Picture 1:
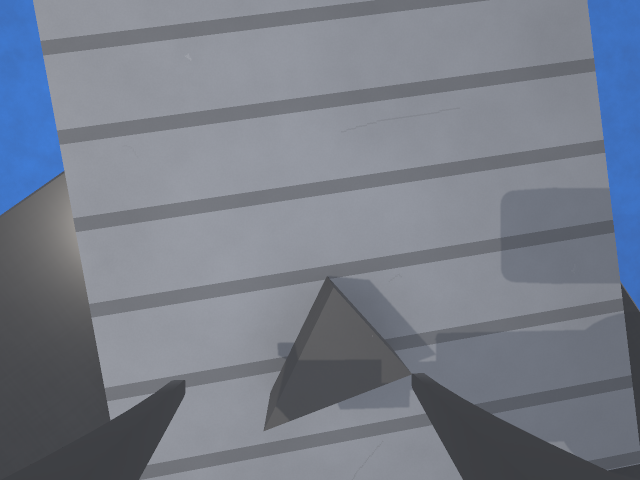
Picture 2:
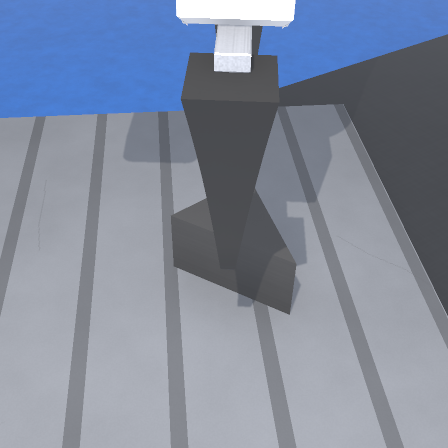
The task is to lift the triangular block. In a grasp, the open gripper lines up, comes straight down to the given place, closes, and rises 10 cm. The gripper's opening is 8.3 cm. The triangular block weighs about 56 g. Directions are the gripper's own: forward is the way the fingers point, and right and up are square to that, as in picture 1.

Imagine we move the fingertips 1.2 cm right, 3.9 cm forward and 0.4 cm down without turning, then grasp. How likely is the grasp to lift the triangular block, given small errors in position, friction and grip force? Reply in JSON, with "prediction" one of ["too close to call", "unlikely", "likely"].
{"prediction": "too close to call"}

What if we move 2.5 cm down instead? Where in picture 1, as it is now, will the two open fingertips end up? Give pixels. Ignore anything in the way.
(186, 453) and (411, 444)

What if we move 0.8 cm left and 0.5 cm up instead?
(163, 373) and (391, 366)

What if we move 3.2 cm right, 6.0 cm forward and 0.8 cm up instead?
(283, 320) and (434, 317)

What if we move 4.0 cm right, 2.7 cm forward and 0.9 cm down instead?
(297, 376) and (478, 371)
